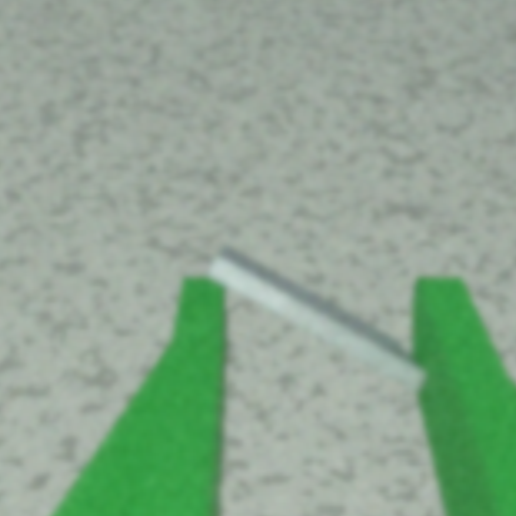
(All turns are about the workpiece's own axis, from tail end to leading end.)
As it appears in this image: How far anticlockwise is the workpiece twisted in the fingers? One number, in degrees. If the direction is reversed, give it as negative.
-29

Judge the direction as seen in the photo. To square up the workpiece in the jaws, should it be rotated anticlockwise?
Yes
